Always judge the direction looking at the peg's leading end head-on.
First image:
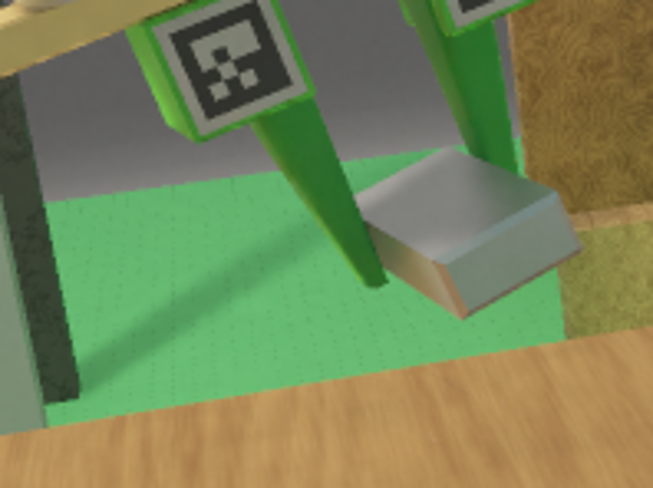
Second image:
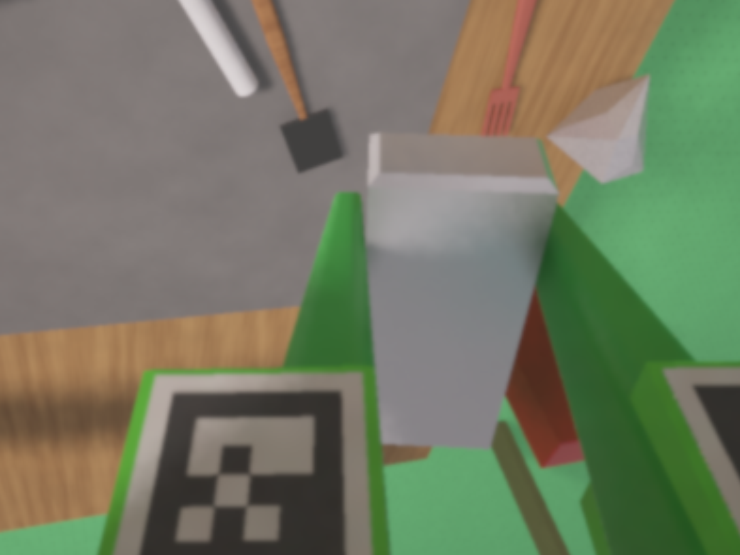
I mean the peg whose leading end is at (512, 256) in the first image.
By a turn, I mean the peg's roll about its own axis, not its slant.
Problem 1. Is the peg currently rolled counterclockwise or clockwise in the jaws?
counterclockwise
